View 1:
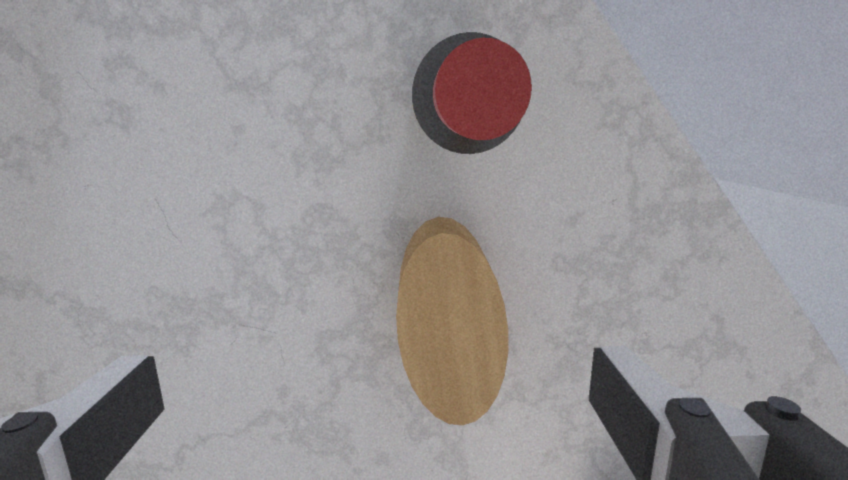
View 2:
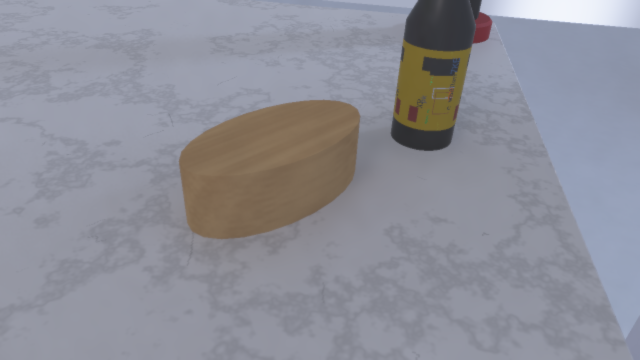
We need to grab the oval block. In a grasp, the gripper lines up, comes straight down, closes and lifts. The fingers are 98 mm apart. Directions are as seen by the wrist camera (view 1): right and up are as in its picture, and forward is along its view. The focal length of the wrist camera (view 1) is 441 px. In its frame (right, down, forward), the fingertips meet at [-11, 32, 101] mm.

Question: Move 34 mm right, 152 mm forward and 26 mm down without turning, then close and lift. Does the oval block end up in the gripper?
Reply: Yes.
